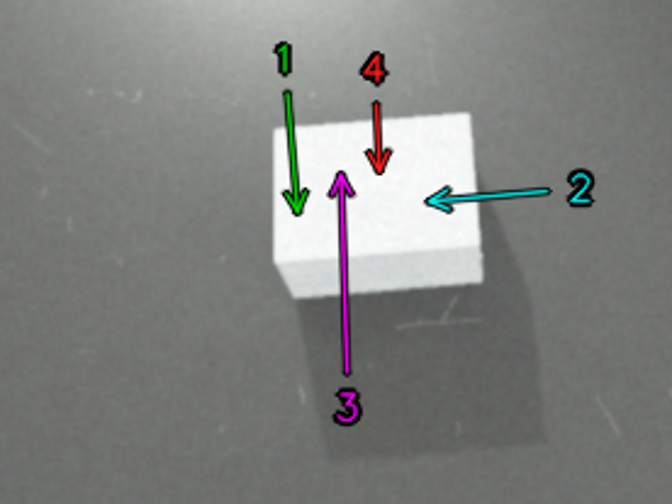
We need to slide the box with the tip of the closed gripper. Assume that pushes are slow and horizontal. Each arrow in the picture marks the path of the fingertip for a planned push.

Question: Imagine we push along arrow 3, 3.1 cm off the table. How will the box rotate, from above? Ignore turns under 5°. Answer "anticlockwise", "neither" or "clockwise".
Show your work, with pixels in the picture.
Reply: The push goes from (347, 372) to (341, 175).
In the picture, it goes mostly up.
The center of mass is at (380, 207). Projected to the push's height, it's at (377, 196).
The push's line passes left of the center of mass.
Pushing up, left of the center of mass, turns it clockwise.
Answer: clockwise
